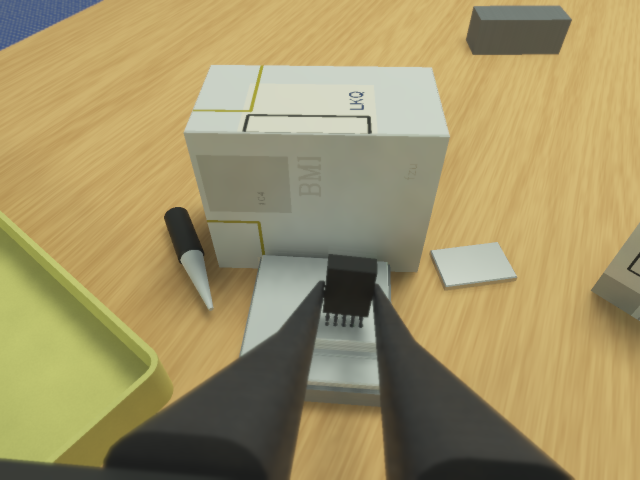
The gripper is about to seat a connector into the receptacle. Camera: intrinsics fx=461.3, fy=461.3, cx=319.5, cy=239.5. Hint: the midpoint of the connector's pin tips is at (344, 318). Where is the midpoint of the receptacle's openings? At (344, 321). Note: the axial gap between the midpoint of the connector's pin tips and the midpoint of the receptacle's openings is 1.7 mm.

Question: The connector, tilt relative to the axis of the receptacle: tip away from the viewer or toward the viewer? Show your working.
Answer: If it were straight, the connector would be seen about 33° from end-on
It's seen about 39° from end-on
Its top leans 39 - 33 = 6° away from the viewer, so its tip points toward the viewer
Answer: Toward
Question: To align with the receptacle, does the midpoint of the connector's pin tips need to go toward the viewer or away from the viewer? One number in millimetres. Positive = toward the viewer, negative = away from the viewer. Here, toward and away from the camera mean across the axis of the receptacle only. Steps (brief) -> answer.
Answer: Tip at (344, 318), receptacle at (344, 321)
Gap along the axis ≈ 1.7 mm
Pushed straight in, it lands at (343, 321)
Its miss has a component of 0.2 px toward the viewer
Scale that way ≈ 2.03 px/mm
Offset = 0.2 / 2.03 = 0.1 mm
Answer: -0.1
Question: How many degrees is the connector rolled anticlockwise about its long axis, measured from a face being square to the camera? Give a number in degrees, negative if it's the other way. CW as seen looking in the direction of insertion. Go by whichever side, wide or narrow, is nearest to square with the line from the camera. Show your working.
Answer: Across its tip, its midline runs from (325, 317) to (362, 320)
Square to the camera, that would run from (325, 315) to (362, 321)
So it's rolled about 4° anticlockwise
Answer: 4
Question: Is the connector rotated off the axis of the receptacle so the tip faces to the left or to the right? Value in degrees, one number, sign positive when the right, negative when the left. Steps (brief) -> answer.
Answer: Tip at (344, 318)
30 mm back along its center line: (351, 268)
If it were straight, that would be at (346, 274)
The difference has a component of 4.9 px to the right
At about 2.69 px/mm, that's 4.9 / 2.69 = 1.8 mm
Its top leans asin(1.8 / 30) = 3° that way, so its tip points to the left
Answer: -3
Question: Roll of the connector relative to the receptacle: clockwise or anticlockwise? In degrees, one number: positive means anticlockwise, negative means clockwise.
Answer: -1
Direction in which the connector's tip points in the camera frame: [-0.06, 0.75, 0.66]
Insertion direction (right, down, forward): [0.01, 0.67, 0.74]
